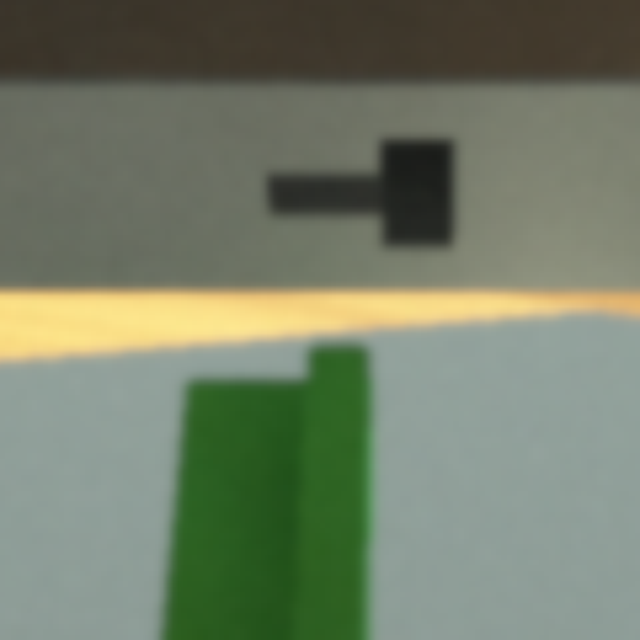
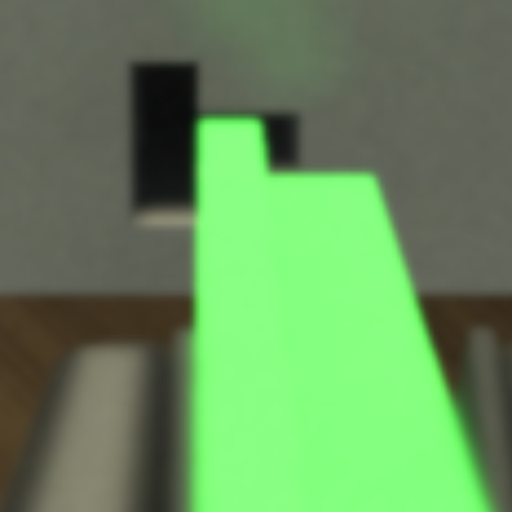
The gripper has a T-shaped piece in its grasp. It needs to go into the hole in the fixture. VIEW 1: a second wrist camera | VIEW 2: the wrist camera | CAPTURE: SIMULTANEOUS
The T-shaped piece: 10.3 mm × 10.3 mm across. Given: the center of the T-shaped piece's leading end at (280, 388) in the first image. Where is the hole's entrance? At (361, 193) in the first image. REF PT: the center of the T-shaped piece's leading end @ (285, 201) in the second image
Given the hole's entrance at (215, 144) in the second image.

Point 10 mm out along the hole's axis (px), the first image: (356, 354)
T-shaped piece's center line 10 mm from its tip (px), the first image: (269, 579)
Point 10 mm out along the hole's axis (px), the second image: (216, 187)
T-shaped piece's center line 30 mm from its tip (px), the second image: (317, 406)
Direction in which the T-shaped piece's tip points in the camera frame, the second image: [0.00, -0.31, 0.95]
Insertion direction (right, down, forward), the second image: [0.00, -0.31, 0.95]
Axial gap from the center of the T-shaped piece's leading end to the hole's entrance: 12.1 mm
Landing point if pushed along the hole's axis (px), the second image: (277, 147)
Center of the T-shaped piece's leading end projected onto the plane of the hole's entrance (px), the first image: (292, 191)
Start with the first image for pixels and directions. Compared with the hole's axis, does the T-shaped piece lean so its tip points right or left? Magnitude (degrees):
0 deg
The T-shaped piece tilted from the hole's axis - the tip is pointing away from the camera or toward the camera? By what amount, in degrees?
0 deg
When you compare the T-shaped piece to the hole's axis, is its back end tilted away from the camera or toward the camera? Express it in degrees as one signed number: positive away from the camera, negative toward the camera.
0
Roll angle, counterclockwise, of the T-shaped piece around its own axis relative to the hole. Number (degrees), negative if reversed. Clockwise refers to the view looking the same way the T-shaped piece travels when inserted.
0
